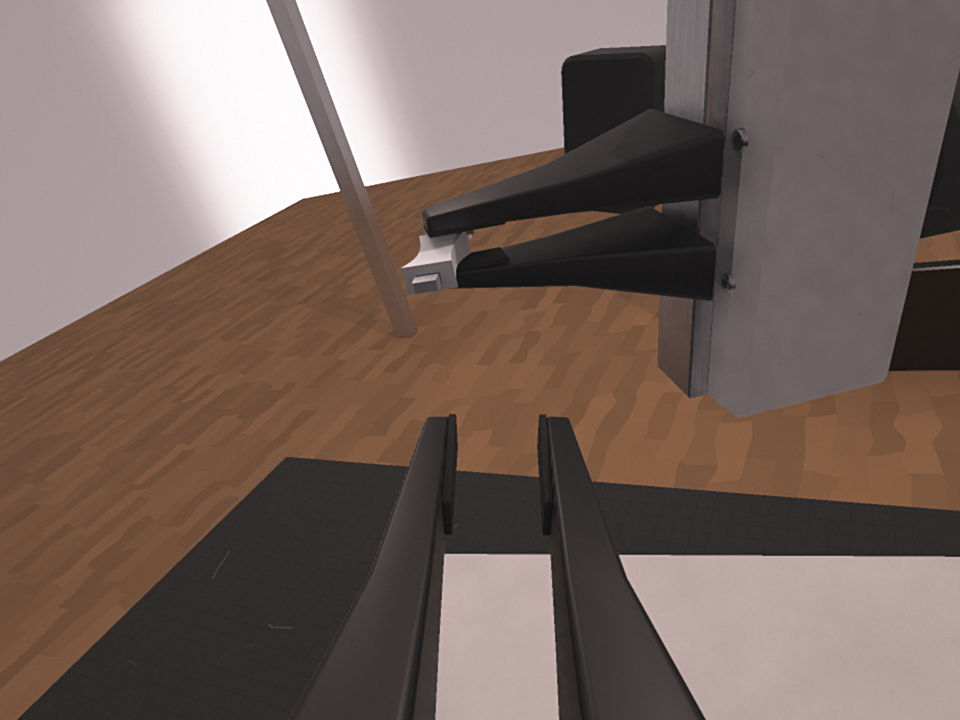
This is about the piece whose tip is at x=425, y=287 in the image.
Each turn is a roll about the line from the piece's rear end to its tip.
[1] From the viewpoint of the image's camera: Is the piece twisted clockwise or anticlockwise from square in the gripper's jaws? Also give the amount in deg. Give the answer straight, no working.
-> 6° anticlockwise
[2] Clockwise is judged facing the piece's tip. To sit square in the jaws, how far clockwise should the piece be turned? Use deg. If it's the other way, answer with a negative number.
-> 6
